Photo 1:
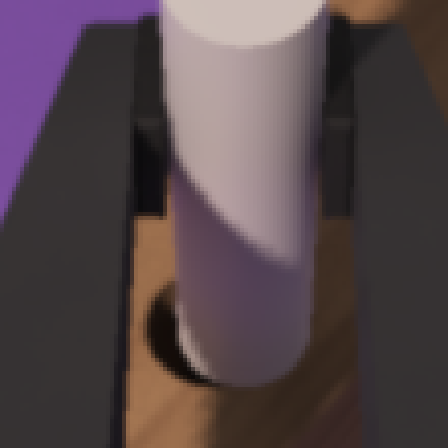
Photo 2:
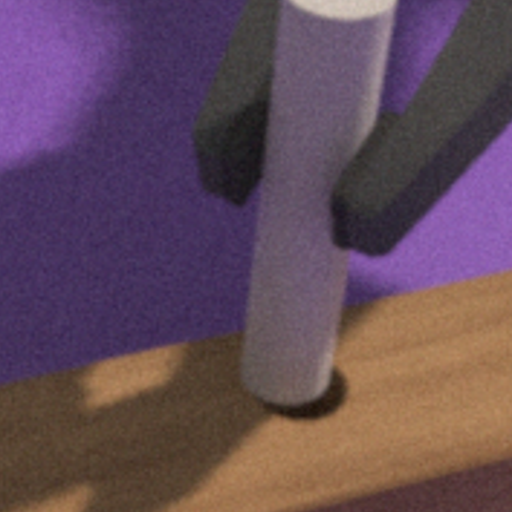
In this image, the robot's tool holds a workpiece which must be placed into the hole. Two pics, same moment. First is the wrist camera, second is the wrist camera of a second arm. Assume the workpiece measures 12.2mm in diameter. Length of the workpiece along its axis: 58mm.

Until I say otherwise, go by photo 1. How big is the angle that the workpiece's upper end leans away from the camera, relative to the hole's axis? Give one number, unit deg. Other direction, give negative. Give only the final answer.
-2.2
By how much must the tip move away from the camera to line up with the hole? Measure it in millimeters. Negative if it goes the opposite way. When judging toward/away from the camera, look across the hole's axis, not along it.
1
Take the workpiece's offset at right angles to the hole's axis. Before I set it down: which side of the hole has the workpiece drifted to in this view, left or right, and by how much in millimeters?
Right, 3 millimeters
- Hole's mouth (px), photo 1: (213, 323)
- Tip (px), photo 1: (244, 327)
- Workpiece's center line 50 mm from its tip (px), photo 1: (244, 36)
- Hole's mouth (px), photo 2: (300, 386)
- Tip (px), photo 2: (284, 373)
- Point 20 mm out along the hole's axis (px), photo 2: (315, 278)
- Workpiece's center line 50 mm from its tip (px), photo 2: (330, 55)
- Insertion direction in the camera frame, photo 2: [-0.01, 0.67, 0.74]
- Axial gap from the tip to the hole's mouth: 0 mm
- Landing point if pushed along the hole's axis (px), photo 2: (284, 375)
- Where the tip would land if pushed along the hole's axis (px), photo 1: (244, 329)
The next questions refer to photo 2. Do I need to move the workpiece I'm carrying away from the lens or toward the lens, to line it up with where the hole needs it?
I need to move it toward the lens.
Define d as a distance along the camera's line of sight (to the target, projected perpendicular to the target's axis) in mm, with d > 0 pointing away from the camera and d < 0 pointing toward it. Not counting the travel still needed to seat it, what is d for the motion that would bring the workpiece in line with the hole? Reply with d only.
-2
